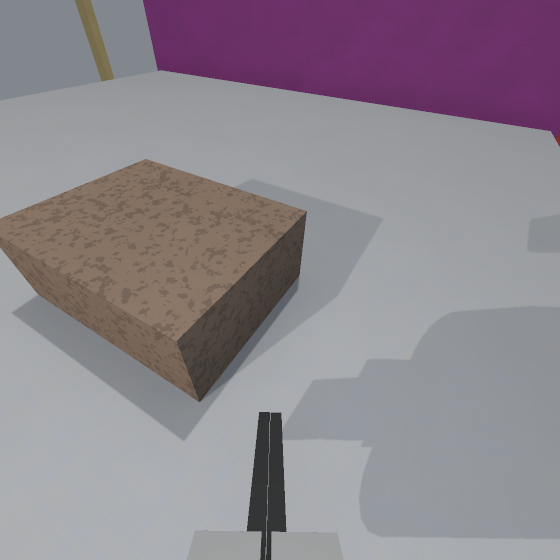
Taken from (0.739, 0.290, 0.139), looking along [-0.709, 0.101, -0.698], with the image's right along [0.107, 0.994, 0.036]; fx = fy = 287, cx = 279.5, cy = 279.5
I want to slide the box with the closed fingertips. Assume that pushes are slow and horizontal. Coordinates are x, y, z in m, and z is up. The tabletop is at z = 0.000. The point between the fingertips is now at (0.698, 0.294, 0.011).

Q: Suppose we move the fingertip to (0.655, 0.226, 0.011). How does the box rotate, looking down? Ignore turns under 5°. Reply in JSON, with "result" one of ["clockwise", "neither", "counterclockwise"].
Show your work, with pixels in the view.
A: The push goes from (269, 431) to (124, 353).
In the view, it goes mostly left.
The center of mass is at (166, 254). Projected to the push's height, it's at (172, 271).
The push's line passes below the center of mass.
Pushing left, below the center of mass, turns it clockwise.
Answer: {"result": "clockwise"}

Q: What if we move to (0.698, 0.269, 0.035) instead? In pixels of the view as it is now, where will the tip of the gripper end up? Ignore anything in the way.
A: (198, 415)

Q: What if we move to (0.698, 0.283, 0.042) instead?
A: (237, 403)

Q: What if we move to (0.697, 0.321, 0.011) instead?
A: (331, 424)
